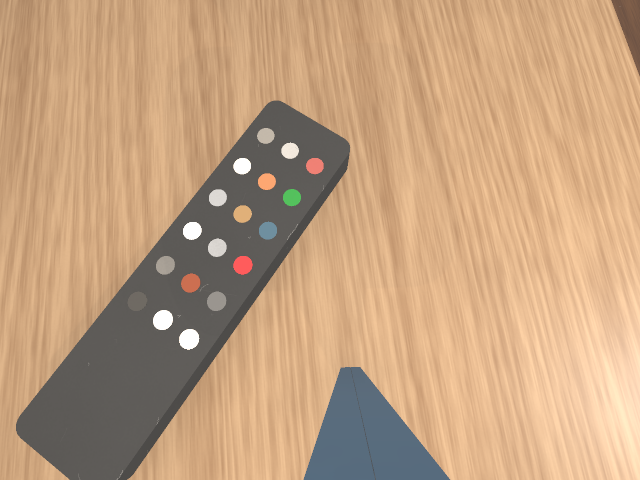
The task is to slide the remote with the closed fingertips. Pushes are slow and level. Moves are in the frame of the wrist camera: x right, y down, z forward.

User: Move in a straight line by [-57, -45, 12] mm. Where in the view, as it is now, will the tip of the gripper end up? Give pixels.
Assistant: [207, 258]

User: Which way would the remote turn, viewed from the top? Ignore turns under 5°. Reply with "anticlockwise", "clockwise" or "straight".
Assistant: anticlockwise
